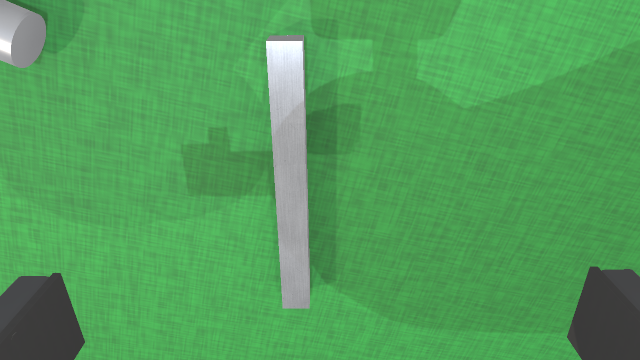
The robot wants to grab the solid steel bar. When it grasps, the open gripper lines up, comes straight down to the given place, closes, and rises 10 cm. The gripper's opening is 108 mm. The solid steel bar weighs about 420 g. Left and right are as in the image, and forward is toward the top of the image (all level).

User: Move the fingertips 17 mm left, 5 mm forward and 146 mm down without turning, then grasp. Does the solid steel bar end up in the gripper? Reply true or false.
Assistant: true
